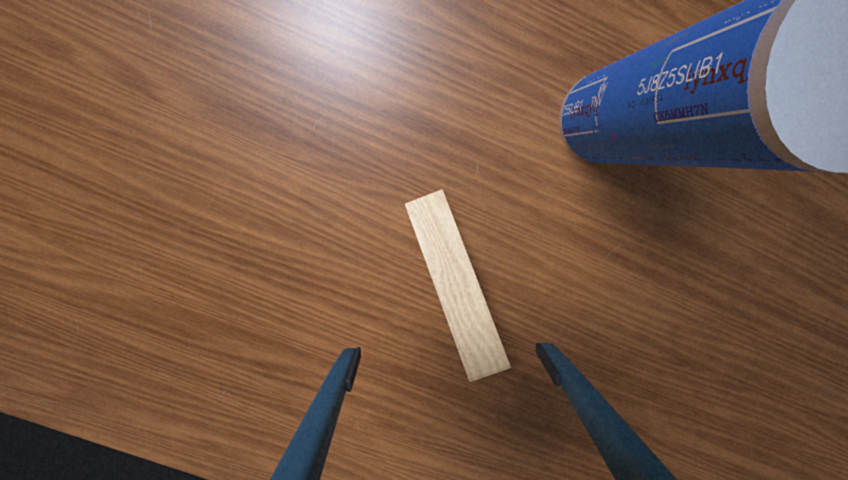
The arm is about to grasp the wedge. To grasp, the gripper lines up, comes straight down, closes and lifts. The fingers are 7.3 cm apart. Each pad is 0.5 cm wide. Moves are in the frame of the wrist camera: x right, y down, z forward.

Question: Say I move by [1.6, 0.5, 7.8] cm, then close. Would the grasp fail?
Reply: No

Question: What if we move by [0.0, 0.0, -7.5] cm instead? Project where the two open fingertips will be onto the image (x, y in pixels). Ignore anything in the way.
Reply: [298, 462] and [645, 452]

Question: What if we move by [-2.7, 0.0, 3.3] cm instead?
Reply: [319, 331] and [462, 327]

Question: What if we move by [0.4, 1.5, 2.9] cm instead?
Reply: [379, 363] and [525, 359]
